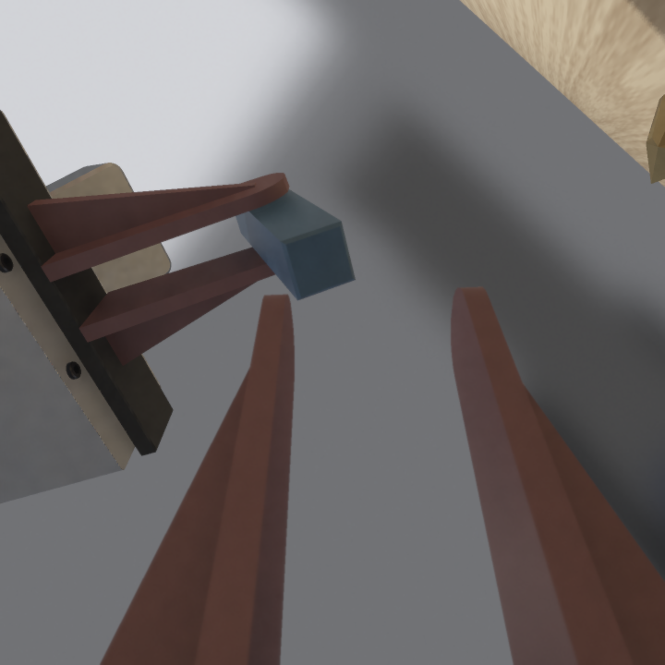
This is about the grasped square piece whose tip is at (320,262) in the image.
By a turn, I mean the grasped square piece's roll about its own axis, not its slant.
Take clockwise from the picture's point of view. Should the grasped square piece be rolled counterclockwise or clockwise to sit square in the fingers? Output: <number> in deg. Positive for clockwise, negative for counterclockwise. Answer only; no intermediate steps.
-6

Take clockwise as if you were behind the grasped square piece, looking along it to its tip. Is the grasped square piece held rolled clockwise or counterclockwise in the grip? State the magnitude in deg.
6° counterclockwise

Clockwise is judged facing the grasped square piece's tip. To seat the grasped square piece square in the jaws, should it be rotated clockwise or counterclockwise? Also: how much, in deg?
6° counterclockwise

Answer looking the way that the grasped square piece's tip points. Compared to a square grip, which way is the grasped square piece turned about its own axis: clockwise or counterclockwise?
Counterclockwise
